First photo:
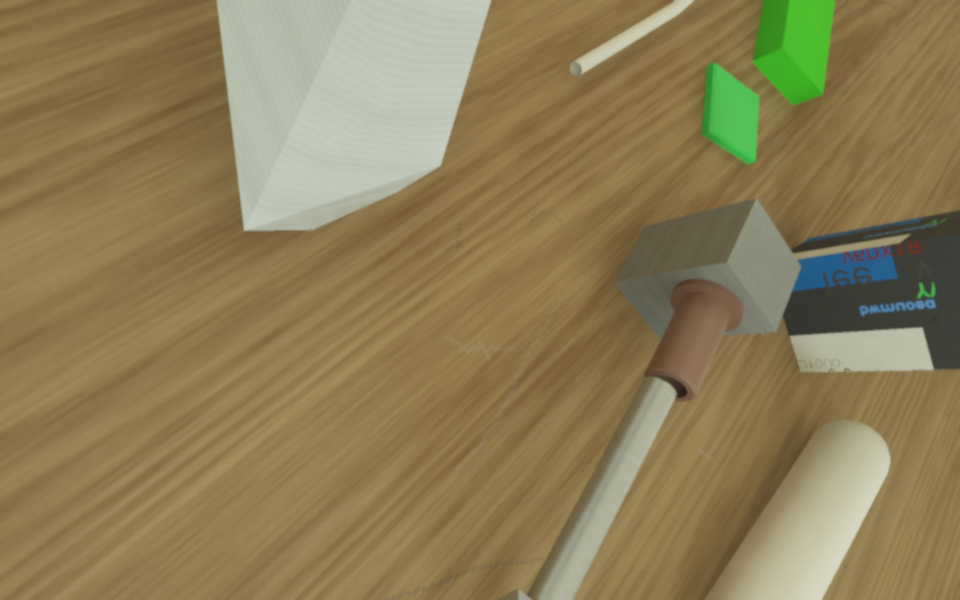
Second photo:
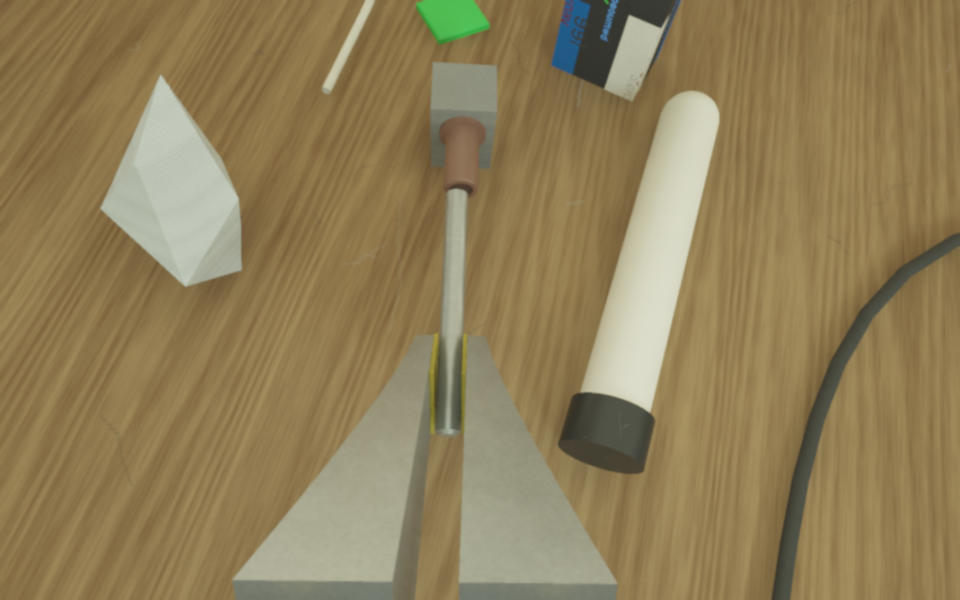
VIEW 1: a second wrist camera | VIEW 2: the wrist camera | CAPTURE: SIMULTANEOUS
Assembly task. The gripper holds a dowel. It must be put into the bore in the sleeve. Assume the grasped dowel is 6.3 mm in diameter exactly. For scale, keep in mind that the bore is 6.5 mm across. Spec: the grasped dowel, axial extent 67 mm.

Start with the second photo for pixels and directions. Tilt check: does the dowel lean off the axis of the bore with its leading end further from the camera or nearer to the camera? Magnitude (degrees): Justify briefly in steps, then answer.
If it were straight, the dowel would be seen about 56° from end-on
It's seen about 59° from end-on
Its back end leans 59 - 56 = 3° further from the camera, so its leading end points nearer to the camera
Final answer: 3° nearer
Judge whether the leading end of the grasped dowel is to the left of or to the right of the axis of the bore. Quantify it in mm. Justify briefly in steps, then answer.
Leading end at (457, 192), bore at (461, 190)
Gap along the axis ≈ 0.3 mm
Pushed straight in, it lands at (457, 191)
Its miss has a component of 4.1 px to the left
Scale that way ≈ 3.62 px/mm
Offset = 4.1 / 3.62 = 1.1 mm
Final answer: 1.1 mm left
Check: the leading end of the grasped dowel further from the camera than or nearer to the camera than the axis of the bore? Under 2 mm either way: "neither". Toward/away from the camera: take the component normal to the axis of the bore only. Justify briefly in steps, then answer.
The second photo: leading end at (457, 192), bore at (461, 190)
The first photo: leading end at (661, 383), bore at (669, 386)
Let g be the gap along the axis, d the offset away from the second photo's camera, and s the offset to the right in the second photo
s ≈ -1.1 mm
In the second photo it looks 0.6 mm out along the axis: 0.83 g + 0.56 d = 0.6
In the first photo it looks -1.3 mm across the axis (right is positive): -0.69 d + 0.72 s = -1.3
Solving: g = 0.2 mm, d = 0.7 mm
Final answer: neither
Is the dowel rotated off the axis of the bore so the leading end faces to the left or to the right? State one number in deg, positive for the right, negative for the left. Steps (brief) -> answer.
Leading end at (457, 192)
50 mm back along its center line: (450, 366)
If it were straight, that would be at (452, 363)
The difference has a component of 1.7 px to the left
At about 4.07 px/mm, that's 1.7 / 4.07 = 0.4 mm
Its back end leans asin(0.4 / 50) = 0° that way
Final answer: 0
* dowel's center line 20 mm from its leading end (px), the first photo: (611, 480)
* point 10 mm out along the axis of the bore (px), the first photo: (647, 433)
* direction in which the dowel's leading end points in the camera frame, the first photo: [0.53, -0.73, 0.43]
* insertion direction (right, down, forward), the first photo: [0.50, -0.73, 0.46]
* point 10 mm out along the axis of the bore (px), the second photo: (460, 221)
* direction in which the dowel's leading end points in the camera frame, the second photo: [0.02, -0.93, 0.38]
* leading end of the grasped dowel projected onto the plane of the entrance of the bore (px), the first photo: (662, 382)
